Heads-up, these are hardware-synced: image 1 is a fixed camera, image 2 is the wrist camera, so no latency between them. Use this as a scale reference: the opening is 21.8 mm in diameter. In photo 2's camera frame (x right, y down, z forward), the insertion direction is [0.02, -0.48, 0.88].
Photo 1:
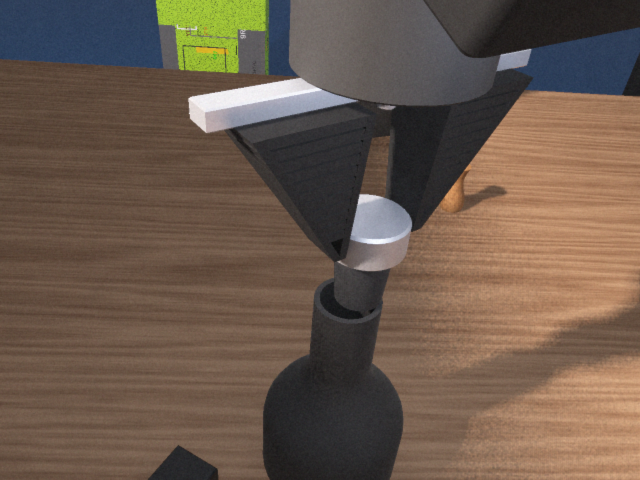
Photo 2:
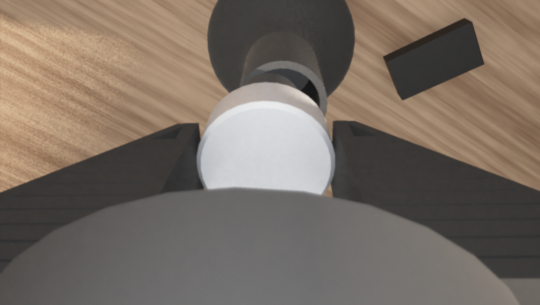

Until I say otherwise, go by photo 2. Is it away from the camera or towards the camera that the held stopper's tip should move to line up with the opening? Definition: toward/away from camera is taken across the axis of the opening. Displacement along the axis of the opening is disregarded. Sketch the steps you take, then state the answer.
Photo 2: tip at (269, 104), opening at (281, 105)
Photo 1: tip at (357, 294), opening at (348, 298)
Let g be the gap along the axis, d the offset away from photo 2's camera, and s the offset to the right in photo 2
s ≈ -3.7 mm
In photo 2 it looks -0.4 mm out along the axis: 0.38 g + 0.93 d + 0.04 s = -0.4
In photo 1 it looks 2.1 mm out along the axis: 0.74 g + 0.51 d - 0.44 s = 2.1
Solving: g = 1.1 mm, d = -0.7 mm
Answer: away
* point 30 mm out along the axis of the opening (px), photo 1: (356, 234)
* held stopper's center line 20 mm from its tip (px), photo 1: (363, 252)
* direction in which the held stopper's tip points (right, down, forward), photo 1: [-0.07, 0.80, 0.60]
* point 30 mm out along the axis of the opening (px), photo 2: (282, 155)
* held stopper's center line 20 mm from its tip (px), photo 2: (267, 134)
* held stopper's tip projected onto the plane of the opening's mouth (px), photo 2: (269, 102)
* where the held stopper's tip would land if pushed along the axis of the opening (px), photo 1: (357, 296)

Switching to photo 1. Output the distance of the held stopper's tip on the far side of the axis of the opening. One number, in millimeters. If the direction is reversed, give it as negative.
1.8

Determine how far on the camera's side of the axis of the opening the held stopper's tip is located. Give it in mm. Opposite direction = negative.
-1.8
